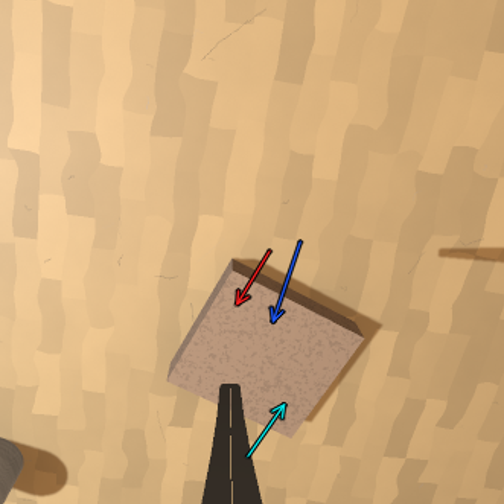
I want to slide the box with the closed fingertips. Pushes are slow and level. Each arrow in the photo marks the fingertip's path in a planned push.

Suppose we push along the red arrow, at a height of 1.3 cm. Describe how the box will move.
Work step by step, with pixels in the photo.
The push goes from (269, 251) to (237, 303).
In the photo, it goes mostly down.
The center of mass is at (262, 351).
The push's line passes left of the center of mass.
Pushing down, left of the center of mass, turns it counterclockwise.
Answer: It slides, and turns counterclockwise by about 15° (seen from above).
